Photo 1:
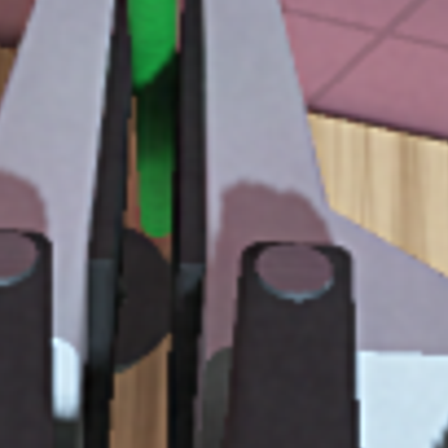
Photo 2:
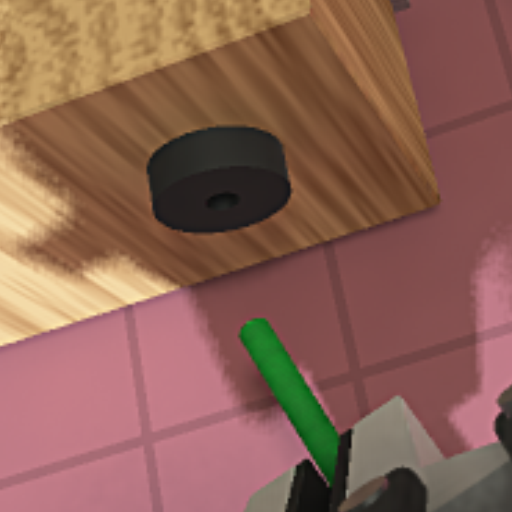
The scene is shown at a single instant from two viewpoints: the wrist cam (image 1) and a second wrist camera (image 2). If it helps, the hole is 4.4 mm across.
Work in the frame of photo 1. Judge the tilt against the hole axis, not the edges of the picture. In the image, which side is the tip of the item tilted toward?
Right

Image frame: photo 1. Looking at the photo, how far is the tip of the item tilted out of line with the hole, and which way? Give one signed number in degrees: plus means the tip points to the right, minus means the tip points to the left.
20°

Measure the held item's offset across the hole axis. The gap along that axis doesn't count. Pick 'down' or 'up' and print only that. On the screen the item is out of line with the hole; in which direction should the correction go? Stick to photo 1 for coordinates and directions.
down

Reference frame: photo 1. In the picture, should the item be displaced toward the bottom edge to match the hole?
Yes
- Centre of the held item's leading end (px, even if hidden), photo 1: (158, 221)
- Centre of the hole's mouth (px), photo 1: (109, 291)
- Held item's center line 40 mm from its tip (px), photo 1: (153, 52)
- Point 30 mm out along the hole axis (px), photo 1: (200, 207)
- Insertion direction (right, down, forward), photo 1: [-0.33, 0.48, 0.81]
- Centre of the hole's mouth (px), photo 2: (222, 201)
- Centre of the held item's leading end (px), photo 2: (251, 326)
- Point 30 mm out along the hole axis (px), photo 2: (263, 431)
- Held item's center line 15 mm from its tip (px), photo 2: (312, 424)
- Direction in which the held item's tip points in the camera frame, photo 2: [-0.50, -0.74, 0.45]
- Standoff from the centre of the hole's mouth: 15.6 mm
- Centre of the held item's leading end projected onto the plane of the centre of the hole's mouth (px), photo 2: (231, 212)
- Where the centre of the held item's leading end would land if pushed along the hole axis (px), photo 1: (114, 263)
